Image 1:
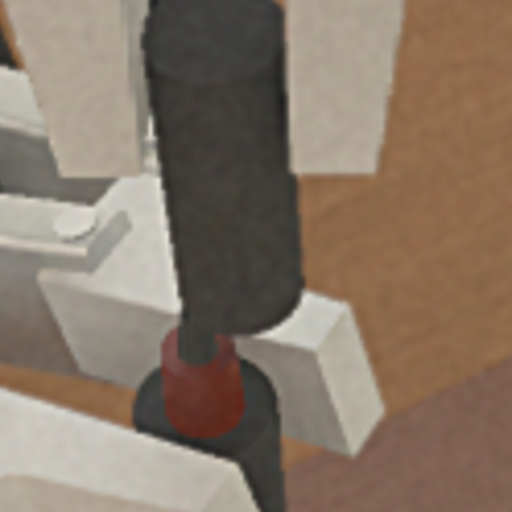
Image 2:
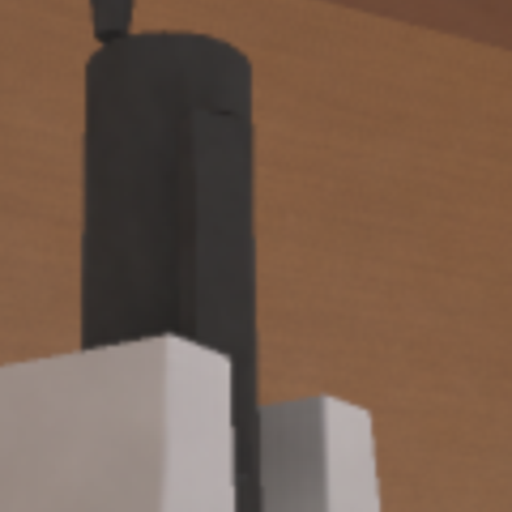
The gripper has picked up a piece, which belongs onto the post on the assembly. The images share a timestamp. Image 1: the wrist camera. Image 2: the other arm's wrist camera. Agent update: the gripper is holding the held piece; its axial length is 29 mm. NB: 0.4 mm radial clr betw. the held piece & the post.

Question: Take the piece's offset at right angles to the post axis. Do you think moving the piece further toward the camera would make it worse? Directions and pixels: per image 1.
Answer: No
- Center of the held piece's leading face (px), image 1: (241, 288)
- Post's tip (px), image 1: (192, 309)
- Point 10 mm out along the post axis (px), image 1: (183, 230)
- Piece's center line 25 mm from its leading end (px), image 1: (218, 73)
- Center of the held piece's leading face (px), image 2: (168, 65)
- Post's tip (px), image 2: (112, 37)
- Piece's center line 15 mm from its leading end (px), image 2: (168, 290)
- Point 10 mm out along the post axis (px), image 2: (112, 187)
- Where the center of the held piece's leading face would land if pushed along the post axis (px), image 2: (168, 54)
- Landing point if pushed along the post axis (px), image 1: (242, 294)

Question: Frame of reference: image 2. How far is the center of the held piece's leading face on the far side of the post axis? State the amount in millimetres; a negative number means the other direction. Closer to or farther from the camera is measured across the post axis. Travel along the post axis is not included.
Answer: +2.5
